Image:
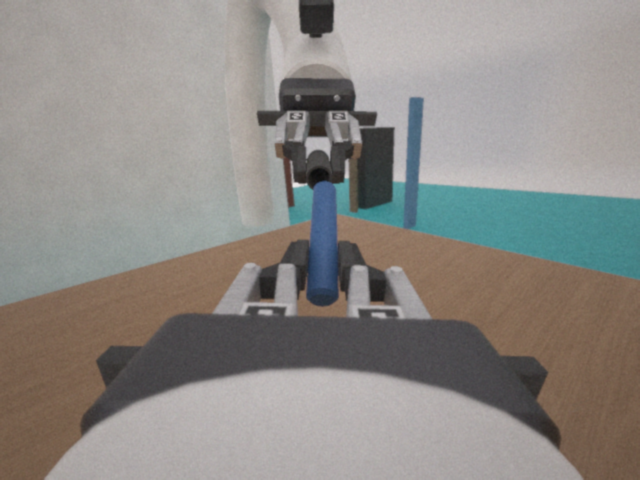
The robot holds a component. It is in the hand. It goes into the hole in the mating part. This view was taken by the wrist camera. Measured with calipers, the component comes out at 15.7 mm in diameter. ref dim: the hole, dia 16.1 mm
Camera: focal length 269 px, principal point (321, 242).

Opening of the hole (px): (319, 179)
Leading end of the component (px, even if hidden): (324, 189)
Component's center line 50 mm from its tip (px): (323, 244)
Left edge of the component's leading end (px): (316, 189)
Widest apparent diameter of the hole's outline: 22 px
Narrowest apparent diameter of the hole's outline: 22 px
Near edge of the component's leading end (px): (324, 182)
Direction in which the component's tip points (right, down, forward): [0.02, -0.75, 0.67]
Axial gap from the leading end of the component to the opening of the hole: 13.4 mm
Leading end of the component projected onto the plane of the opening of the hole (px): (324, 182)

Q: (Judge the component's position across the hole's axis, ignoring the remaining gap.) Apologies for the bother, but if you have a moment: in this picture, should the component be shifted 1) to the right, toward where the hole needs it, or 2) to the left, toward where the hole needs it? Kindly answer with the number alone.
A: 2

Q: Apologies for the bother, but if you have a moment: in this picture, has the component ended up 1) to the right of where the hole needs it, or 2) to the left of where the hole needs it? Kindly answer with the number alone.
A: 1

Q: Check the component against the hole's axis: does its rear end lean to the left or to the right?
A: Left

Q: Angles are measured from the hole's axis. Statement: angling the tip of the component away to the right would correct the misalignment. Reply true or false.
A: false

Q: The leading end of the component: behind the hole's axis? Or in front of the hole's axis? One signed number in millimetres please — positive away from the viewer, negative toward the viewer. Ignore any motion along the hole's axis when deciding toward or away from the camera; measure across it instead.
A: 2.8

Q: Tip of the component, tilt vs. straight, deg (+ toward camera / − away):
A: 15°
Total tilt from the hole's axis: 15°
